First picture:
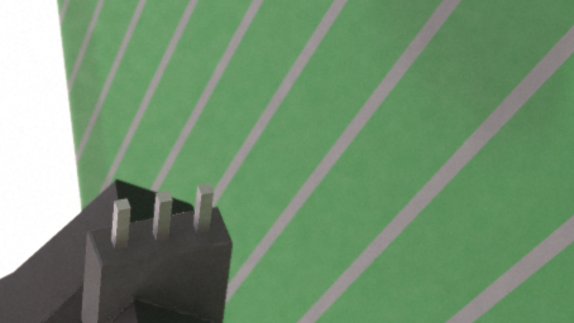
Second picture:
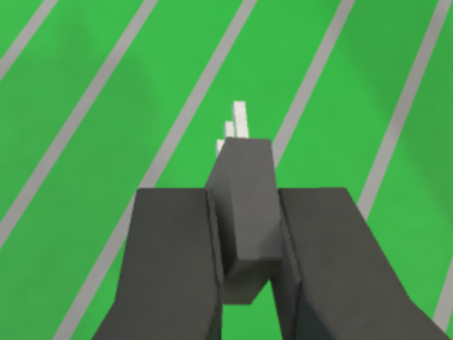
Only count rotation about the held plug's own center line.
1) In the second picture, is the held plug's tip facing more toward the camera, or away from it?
away
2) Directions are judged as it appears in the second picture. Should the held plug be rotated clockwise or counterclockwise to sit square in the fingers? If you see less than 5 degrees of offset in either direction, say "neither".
counterclockwise
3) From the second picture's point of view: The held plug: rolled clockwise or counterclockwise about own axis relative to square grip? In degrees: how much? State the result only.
clockwise, 9 degrees
